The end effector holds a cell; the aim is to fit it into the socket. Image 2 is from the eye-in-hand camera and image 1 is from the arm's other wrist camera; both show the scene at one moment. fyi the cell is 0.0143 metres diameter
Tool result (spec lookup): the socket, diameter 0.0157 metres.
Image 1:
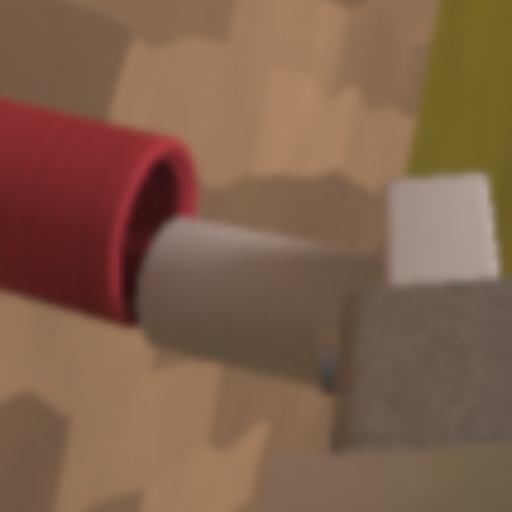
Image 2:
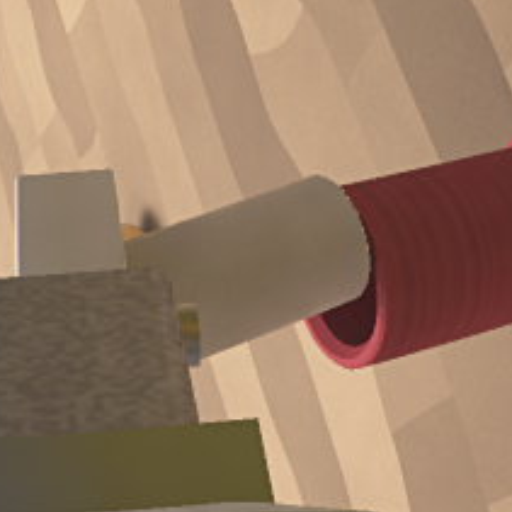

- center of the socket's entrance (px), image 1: [158, 234]
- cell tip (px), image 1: [169, 283]
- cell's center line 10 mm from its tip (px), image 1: [252, 301]
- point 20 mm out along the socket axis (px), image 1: [339, 278]
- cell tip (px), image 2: [334, 236]
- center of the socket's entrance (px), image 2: [333, 280]
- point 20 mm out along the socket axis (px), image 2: [171, 318]
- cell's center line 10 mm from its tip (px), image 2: [256, 266]
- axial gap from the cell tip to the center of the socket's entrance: 1 mm
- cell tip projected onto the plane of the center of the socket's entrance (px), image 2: [342, 234]
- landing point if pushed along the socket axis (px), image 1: [161, 280]
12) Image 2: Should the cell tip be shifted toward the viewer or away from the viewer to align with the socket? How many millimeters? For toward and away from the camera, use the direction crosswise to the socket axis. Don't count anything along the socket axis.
4 mm away
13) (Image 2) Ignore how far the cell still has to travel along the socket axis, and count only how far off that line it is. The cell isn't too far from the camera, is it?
No, it isn't.
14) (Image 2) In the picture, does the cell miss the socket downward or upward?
It misses upward in the picture.
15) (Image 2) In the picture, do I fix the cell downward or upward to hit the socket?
Fix it downward in the picture.
